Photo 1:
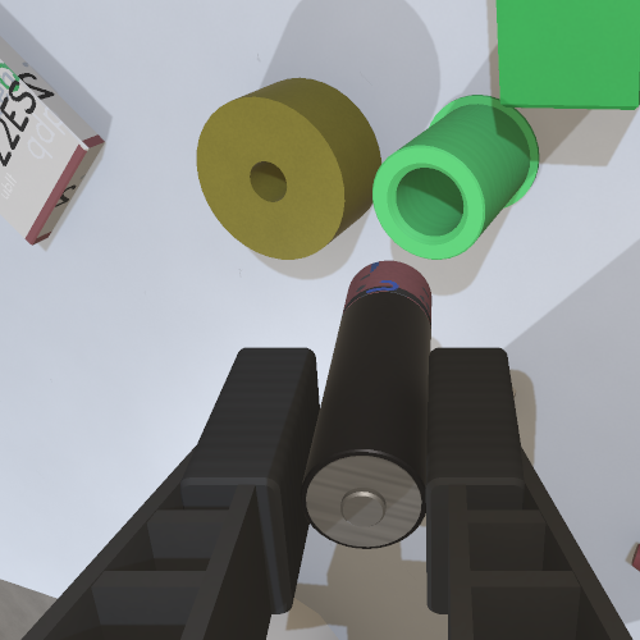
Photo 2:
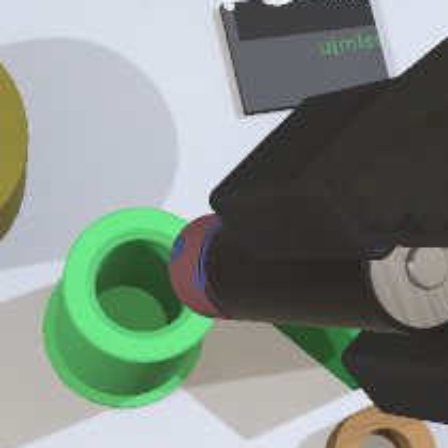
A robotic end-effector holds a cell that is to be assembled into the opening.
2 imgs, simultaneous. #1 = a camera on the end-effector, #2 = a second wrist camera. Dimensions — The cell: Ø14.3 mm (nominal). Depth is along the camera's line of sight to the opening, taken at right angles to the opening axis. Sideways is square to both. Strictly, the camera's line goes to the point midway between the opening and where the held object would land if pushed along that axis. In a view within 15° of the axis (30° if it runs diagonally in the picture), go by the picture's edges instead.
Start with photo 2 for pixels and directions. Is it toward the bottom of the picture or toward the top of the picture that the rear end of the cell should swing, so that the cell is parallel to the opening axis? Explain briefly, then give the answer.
Tip at [216, 266]
50 mm back along its center line: [423, 265]
If it were straight, that would be at [293, 141]
The difference has a component of 103.4 px toward the bottom of the picture
At about 9.42 px/mm, that's 103.4 / 9.42 = 11.0 mm
Its rear end leans asin(11.0 / 50) = 13° that way, so its tip points toward the top of the picture
Answer: up

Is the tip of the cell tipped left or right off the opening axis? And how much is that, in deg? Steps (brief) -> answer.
Tip at [216, 266]
50 mm back along its center line: [423, 265]
If it were straight, that would be at [293, 141]
The difference has a component of 139.0 px right
At about 9.57 px/mm, that's 139.0 / 9.57 = 14.5 mm
Its rear end leans asin(14.5 / 50) = 17° that way, so its tip points left
Answer: left, 17 deg

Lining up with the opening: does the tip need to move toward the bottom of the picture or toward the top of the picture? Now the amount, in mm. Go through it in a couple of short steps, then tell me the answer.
Tip at [216, 266], opening at [143, 283]
Gap along the axis ≈ 38.9 mm
Pushed straight in, it lands at [179, 325]
Its miss has a component of 39.8 px toward the bottom of the picture
Scale that way ≈ 5.95 px/mm
Offset = 39.8 / 5.95 = 6.7 mm
Answer: up, 6.7 mm
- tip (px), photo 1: [389, 297]
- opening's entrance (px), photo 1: [426, 204]
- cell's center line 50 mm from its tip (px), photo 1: [363, 503]
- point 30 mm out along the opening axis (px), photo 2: [165, 233]
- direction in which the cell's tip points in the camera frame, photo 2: [-0.51, 0.00, 0.86]
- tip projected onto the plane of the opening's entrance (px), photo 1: [466, 214]
